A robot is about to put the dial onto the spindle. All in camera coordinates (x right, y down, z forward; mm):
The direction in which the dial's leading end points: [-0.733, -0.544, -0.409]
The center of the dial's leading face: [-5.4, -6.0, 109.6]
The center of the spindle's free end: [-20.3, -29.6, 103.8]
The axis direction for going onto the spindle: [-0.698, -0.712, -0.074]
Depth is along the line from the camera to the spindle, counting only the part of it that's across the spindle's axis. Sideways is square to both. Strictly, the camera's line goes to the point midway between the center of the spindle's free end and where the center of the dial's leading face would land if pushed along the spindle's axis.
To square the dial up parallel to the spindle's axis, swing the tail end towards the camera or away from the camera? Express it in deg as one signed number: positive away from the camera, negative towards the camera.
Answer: -20.4

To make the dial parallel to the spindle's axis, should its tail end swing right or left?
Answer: left

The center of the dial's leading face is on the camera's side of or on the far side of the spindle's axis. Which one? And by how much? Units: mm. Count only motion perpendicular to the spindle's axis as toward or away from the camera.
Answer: 3.6 mm to the far side

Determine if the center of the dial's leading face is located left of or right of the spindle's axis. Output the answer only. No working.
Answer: left
